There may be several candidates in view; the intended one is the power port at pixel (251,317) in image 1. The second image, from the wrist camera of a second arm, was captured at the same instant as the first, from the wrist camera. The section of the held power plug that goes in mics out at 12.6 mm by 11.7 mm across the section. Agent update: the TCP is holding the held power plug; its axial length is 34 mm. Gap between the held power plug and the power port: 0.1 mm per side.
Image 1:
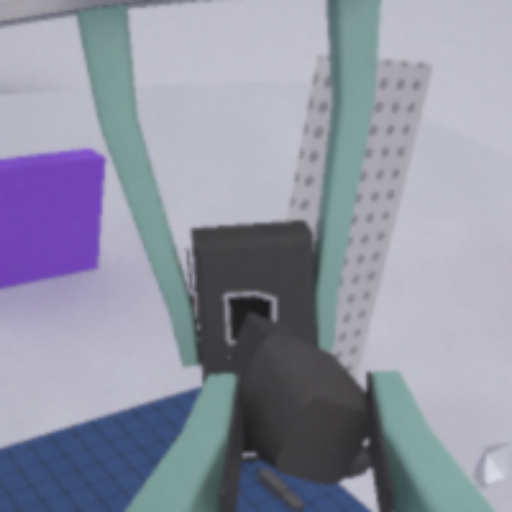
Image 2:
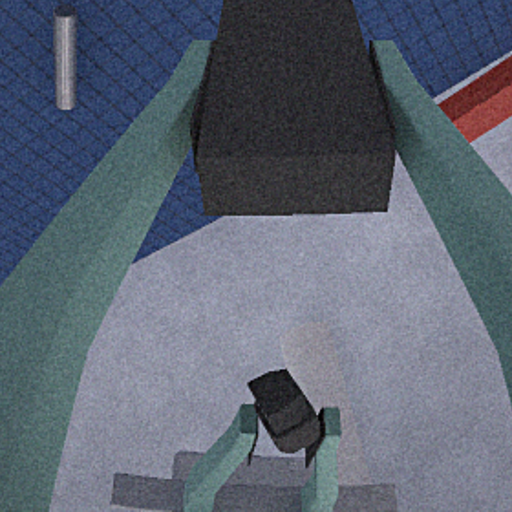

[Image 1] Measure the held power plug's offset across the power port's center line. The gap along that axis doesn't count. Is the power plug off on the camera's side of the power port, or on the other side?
the camera's side

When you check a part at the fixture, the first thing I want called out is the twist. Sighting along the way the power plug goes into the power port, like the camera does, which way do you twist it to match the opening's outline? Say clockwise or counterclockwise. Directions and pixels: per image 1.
counterclockwise

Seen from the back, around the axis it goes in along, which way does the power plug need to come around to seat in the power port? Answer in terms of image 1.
Counterclockwise

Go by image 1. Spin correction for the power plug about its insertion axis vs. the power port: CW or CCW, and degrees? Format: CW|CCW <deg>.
CCW 27

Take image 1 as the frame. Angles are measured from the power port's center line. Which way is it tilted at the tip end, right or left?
left

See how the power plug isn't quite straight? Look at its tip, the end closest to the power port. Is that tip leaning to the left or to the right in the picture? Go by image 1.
Left
